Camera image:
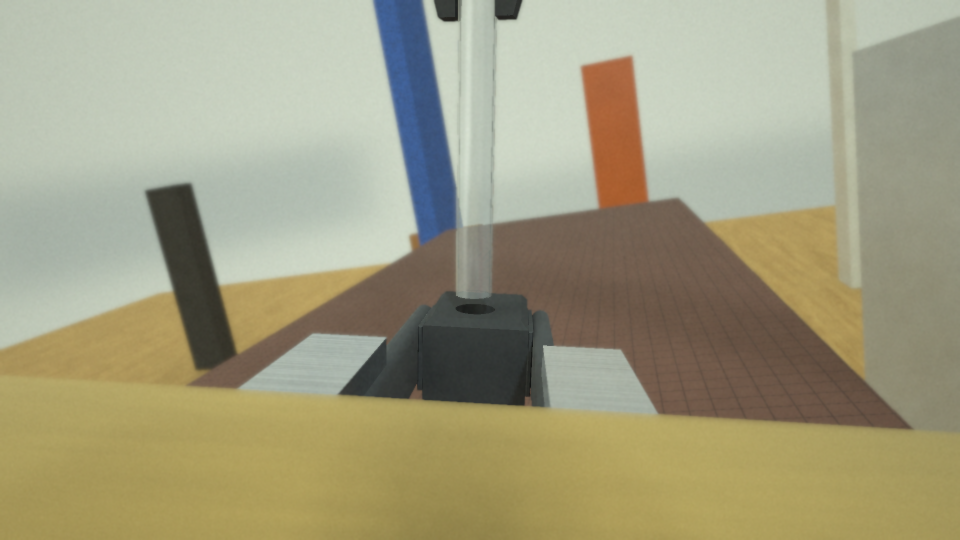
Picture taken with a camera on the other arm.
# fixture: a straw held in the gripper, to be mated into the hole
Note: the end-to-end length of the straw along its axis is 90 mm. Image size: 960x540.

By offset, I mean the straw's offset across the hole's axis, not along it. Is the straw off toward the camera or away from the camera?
toward the camera
